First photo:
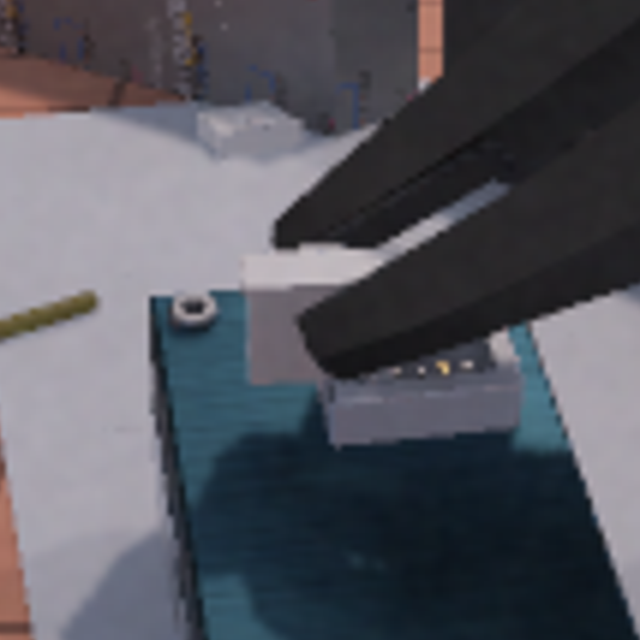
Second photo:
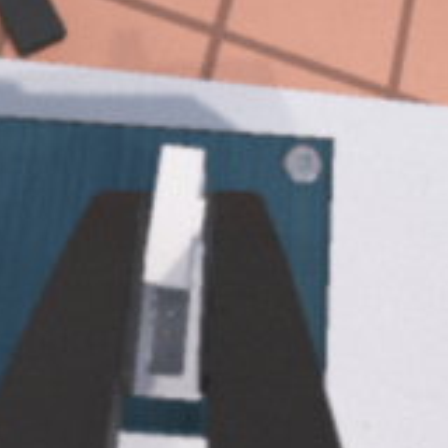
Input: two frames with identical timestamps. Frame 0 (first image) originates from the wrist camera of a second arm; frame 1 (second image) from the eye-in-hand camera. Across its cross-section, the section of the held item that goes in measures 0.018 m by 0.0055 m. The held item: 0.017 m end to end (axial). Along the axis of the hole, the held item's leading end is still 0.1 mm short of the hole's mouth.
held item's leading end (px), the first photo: (320, 366)
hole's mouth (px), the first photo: (421, 361)
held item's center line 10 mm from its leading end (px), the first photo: (322, 308)
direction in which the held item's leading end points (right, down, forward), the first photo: [-0.05, 0.74, 0.67]
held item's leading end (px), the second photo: (181, 230)
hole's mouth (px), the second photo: (169, 312)
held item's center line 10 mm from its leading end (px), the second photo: (176, 220)
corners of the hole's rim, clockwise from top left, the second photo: (156, 251), (194, 253), (183, 377), (144, 374)
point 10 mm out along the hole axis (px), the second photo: (164, 308)
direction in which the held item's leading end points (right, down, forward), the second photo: [0.00, 0.37, 0.93]
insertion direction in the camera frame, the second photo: [0.00, 0.37, 0.93]
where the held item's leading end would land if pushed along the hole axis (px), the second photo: (181, 230)
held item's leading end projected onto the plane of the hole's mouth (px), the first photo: (320, 367)
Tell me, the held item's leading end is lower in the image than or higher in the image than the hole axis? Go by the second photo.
higher
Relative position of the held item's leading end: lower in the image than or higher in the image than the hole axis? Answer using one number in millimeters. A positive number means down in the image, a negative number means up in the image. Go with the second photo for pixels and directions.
-12.7
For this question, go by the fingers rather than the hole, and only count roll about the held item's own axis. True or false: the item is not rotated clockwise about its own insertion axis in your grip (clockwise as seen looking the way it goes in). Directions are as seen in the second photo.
False
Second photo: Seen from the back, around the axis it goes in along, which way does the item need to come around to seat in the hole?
Counterclockwise
